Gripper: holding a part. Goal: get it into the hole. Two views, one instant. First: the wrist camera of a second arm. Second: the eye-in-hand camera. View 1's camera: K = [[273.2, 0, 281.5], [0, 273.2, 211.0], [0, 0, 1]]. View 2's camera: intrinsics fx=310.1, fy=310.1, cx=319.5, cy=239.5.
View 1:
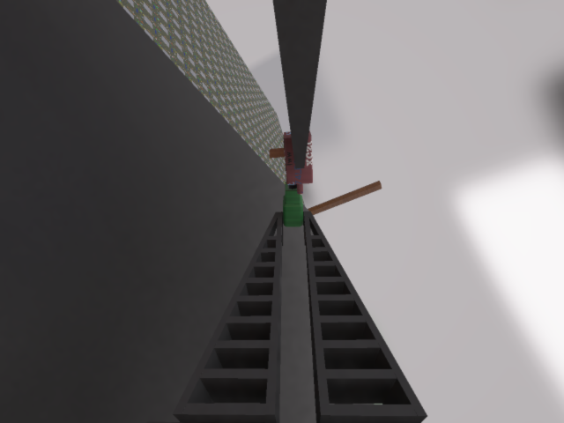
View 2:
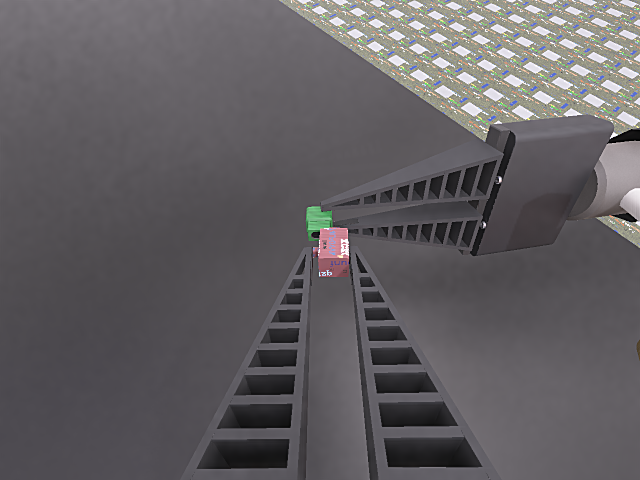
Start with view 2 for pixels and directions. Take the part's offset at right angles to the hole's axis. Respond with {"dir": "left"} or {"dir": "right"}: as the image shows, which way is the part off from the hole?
{"dir": "right"}
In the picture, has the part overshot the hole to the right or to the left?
It has overshot to the right.
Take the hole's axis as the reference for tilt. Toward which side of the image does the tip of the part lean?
Right
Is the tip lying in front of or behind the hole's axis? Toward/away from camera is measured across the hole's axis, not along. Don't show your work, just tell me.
In front
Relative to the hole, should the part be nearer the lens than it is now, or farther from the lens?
Farther
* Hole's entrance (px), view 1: (292, 185)
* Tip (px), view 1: (300, 191)
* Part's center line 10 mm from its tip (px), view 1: (299, 174)
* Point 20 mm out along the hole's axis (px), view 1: (291, 152)
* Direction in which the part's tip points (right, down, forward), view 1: [0.08, 0.89, 0.45]
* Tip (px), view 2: (334, 229)
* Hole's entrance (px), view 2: (319, 235)
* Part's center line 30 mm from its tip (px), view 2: (333, 266)
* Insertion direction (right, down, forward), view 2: [0.01, -0.61, 0.79]
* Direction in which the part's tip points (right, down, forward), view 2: [0.04, -0.65, 0.76]
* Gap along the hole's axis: 0 mm
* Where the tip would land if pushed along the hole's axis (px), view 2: (334, 229)
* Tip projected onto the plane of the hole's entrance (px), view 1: (300, 192)
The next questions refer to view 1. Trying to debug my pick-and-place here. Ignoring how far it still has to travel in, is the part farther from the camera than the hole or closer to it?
Closer
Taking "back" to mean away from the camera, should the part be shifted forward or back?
back
